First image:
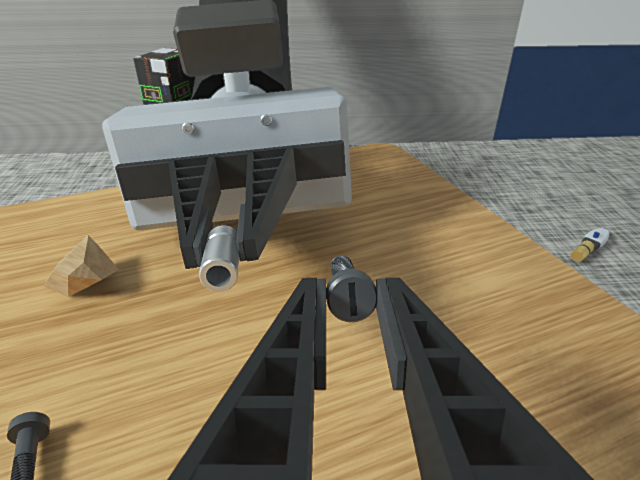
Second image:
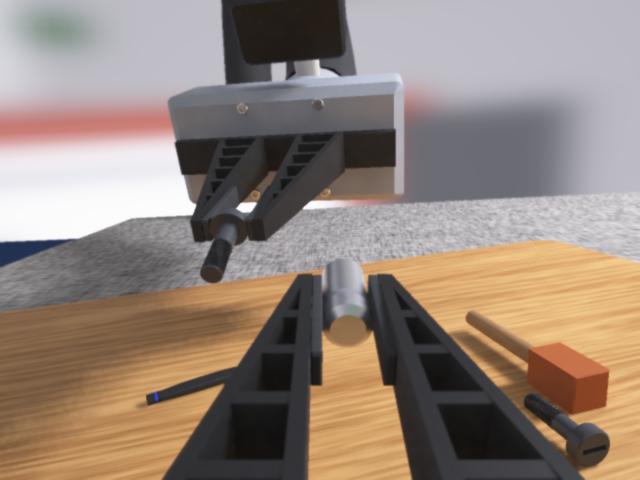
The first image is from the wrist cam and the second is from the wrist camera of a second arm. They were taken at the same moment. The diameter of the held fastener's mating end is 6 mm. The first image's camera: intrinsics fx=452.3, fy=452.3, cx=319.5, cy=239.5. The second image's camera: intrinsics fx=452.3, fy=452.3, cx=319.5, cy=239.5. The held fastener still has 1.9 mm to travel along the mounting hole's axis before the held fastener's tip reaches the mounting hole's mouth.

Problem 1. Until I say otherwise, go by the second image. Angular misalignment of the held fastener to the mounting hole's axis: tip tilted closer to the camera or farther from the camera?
farther
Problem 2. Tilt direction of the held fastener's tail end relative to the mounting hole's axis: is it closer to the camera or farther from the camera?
closer
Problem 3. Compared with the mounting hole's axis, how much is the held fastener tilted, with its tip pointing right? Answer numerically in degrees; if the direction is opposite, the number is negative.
0
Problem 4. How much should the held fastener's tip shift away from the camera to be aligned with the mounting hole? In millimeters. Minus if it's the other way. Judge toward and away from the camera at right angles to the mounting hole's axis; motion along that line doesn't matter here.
-7.5
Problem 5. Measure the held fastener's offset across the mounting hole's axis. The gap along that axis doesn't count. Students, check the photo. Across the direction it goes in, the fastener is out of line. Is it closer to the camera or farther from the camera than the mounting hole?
Farther
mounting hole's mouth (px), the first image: (218, 276)
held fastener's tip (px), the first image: (341, 265)
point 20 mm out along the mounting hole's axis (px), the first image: (211, 319)
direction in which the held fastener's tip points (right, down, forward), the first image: [-0.05, -0.24, 0.97]
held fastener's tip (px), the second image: (210, 274)
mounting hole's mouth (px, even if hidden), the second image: (342, 276)
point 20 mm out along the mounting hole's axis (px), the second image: (339, 245)
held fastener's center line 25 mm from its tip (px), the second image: (231, 223)
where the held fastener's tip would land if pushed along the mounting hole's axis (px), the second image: (209, 278)
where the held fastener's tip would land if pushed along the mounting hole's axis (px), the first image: (340, 262)
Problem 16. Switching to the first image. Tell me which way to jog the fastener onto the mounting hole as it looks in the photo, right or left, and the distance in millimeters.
Left, 33.2 millimeters
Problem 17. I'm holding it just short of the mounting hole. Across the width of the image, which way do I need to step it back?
To the left.
